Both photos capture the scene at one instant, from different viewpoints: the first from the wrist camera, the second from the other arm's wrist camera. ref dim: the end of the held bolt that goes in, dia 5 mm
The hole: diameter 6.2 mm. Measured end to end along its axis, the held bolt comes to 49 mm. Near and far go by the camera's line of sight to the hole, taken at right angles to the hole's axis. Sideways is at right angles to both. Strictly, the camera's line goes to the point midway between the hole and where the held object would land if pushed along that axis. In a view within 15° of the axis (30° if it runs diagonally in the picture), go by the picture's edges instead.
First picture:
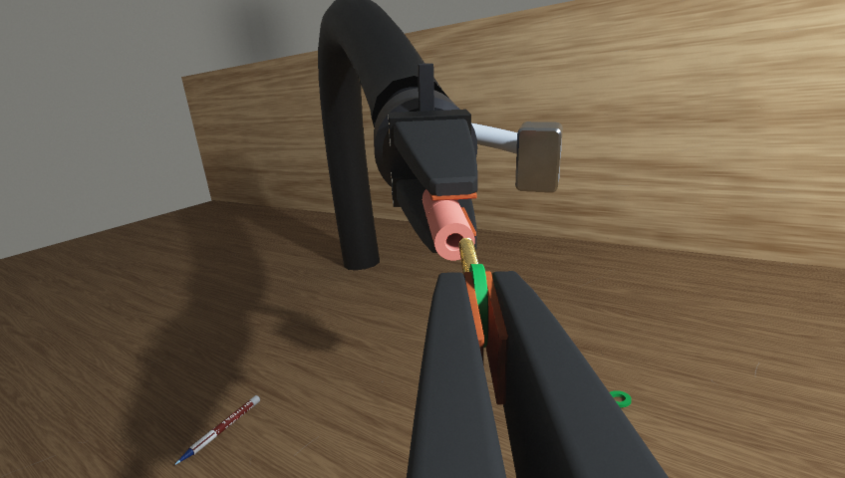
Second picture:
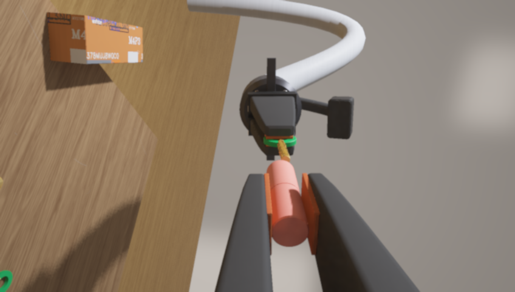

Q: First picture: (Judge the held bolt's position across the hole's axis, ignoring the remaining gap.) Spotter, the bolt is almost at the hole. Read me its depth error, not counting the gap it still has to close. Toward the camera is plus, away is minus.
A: +3 mm

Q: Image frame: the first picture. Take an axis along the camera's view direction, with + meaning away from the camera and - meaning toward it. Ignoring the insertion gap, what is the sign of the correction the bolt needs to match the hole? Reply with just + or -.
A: +

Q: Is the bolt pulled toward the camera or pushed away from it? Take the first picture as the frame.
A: pulled

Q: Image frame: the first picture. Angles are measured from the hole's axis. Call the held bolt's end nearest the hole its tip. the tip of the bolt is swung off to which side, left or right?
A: right

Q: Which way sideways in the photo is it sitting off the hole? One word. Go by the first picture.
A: right
